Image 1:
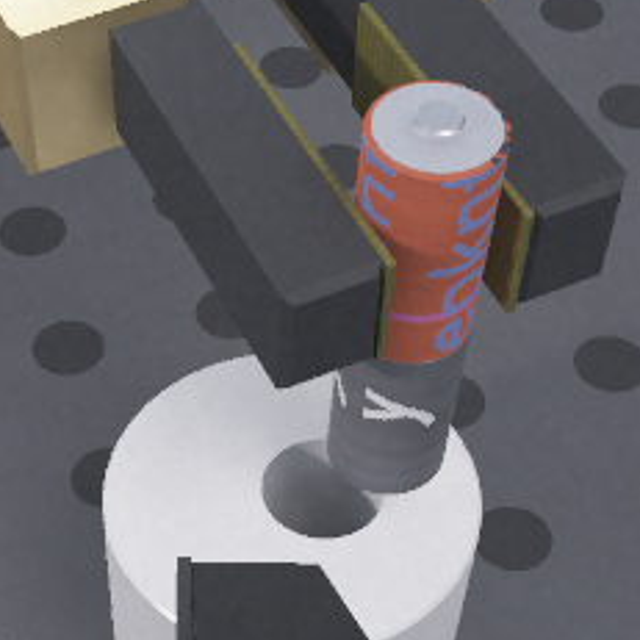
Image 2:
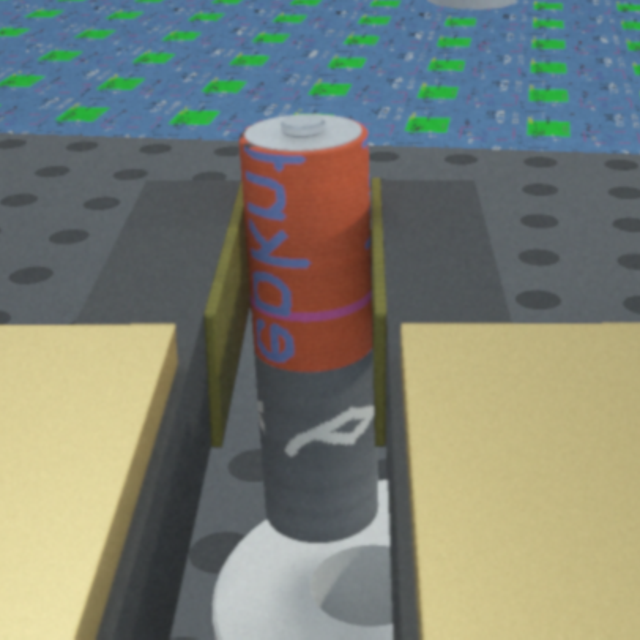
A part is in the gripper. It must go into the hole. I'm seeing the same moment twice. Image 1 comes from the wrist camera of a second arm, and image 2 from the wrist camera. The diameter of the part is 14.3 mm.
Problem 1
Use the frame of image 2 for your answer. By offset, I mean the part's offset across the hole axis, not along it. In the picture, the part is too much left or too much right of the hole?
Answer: Too much left
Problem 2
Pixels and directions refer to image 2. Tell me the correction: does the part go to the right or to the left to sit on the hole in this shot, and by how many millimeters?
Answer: To the right, 6 millimeters
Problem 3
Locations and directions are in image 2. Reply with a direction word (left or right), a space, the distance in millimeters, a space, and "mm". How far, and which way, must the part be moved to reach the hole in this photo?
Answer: right 6 mm
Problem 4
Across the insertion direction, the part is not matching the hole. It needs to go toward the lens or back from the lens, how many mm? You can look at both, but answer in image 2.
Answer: Toward the lens, 4 mm.
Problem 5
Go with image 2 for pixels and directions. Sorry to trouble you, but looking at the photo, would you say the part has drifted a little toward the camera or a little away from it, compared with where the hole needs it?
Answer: away
